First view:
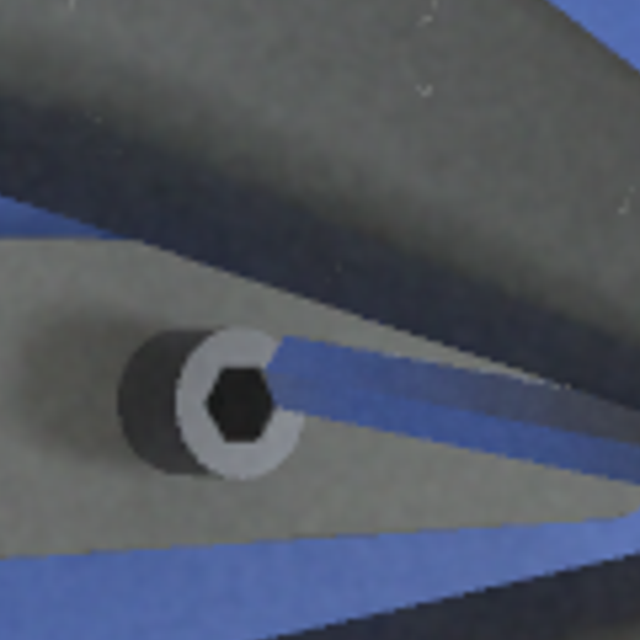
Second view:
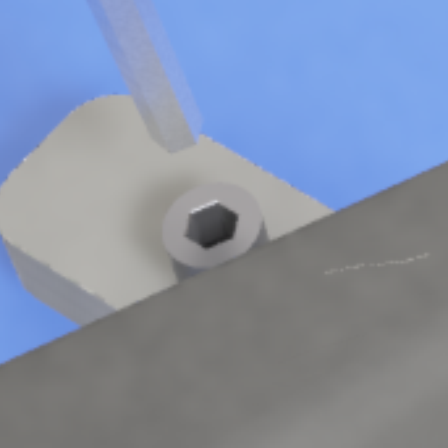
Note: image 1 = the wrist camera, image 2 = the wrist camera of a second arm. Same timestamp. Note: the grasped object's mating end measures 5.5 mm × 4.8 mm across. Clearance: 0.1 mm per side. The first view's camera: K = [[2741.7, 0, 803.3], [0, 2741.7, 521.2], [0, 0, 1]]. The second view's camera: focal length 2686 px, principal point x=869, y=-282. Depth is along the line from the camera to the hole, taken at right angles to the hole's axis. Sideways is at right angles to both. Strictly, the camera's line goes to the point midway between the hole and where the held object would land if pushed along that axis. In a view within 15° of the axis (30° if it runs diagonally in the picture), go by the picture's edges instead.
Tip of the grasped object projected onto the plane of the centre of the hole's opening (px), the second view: x=198, y=193
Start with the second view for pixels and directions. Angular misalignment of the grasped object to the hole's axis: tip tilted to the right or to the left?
Right
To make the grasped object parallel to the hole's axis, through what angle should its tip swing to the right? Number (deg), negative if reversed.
-3
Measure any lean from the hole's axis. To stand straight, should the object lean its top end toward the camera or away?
away
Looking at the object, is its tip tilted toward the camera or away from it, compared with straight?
away
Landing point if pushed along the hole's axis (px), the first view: x=194, y=371
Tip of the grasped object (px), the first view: x=293, y=372
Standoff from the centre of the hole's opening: 11.8 mm
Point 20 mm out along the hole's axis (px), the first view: x=416, y=406
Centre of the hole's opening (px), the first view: x=242, y=403
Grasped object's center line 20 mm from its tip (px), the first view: x=509, y=415
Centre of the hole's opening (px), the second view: x=211, y=224
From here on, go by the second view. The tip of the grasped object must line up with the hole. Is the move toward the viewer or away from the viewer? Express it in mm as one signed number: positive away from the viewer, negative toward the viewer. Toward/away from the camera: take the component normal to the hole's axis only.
-4.4
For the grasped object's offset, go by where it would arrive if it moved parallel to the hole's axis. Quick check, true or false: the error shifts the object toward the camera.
False
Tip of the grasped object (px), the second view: x=178, y=130
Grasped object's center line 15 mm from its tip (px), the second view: x=150, y=68
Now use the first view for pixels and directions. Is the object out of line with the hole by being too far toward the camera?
Yes
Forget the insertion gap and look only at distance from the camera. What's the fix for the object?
Move it away from the camera.
